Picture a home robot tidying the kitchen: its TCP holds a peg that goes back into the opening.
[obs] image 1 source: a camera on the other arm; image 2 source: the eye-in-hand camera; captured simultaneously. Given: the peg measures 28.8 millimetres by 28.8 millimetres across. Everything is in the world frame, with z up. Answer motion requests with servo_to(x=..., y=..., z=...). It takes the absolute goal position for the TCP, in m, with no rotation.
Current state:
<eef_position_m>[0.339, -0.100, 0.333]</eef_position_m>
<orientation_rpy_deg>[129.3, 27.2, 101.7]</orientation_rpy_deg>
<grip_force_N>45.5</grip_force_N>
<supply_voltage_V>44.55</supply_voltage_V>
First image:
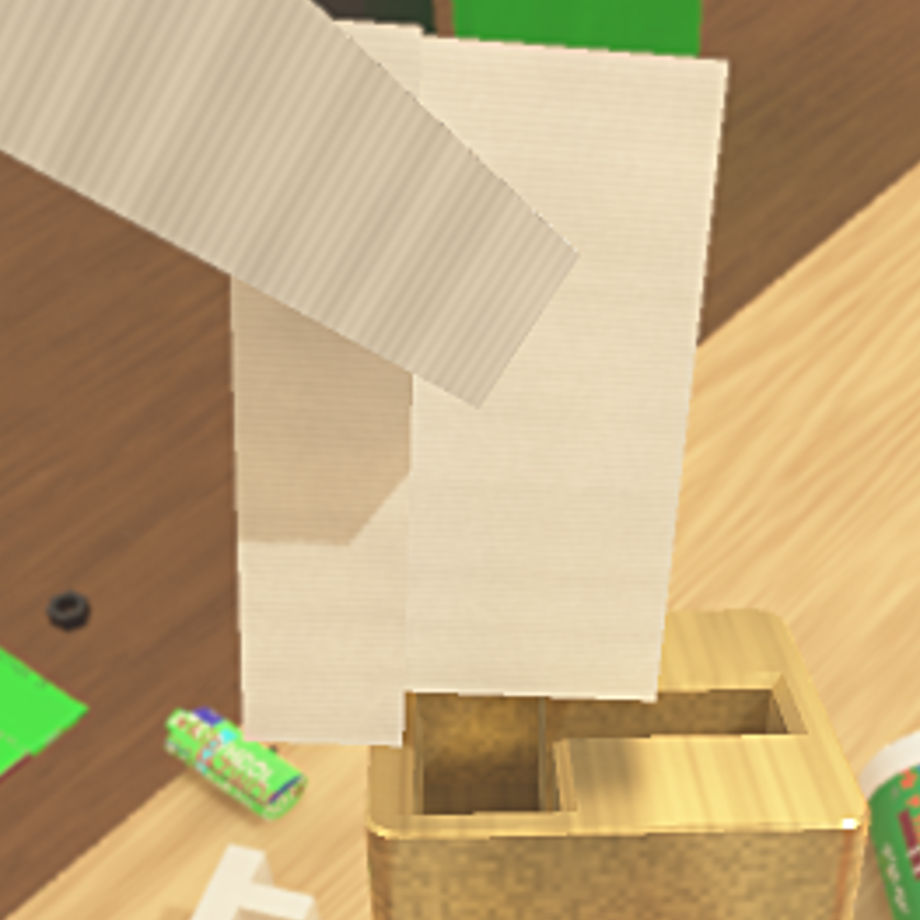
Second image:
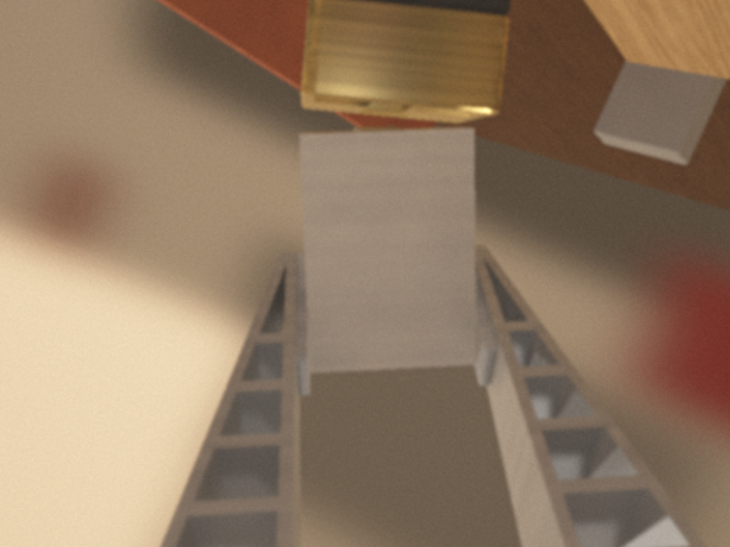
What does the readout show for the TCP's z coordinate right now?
0.333

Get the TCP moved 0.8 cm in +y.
servo_to(x=0.339, y=-0.092, z=0.333)
